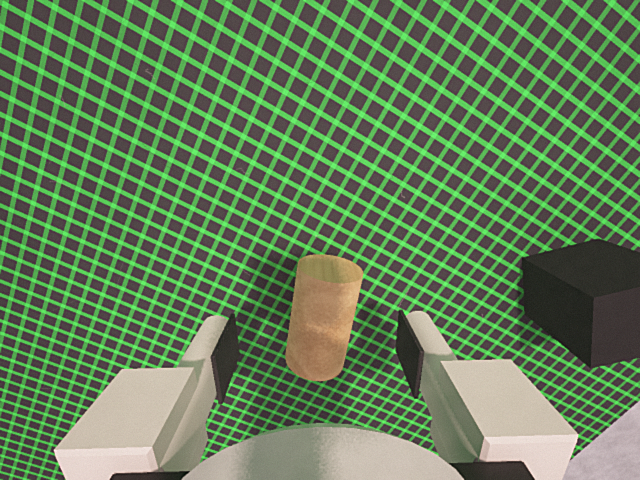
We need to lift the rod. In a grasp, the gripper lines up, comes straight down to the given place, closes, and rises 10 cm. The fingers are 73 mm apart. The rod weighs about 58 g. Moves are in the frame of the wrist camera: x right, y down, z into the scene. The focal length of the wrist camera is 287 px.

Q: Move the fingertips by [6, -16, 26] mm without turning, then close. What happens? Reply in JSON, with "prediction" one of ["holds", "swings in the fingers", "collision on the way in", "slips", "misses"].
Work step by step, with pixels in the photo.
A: Open fingertips: [263, 288] and [395, 285]
Their height above the table: 47 mm
Way in: clear.
Between the pads: nothing. They close 5 mm short of it.
Answer: {"prediction": "misses"}

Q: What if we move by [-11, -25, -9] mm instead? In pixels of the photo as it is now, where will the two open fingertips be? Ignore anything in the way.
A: [204, 281] and [376, 278]

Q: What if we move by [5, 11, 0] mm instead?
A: [248, 358] and [407, 354]

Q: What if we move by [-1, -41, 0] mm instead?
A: [236, 244] and [394, 241]
